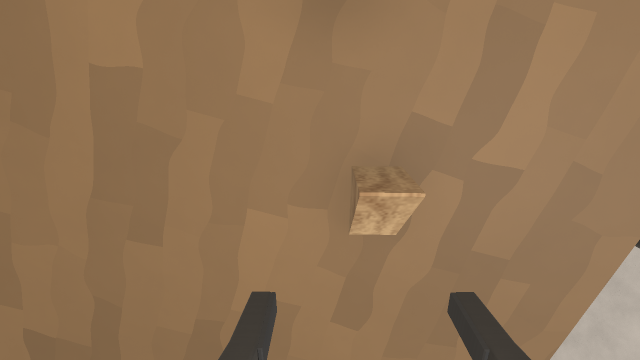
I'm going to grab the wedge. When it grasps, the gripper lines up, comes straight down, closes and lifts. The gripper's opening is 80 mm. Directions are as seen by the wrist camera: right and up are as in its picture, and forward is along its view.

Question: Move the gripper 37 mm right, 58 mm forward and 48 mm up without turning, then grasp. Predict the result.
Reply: It's held firmly, and lifts cleanly.
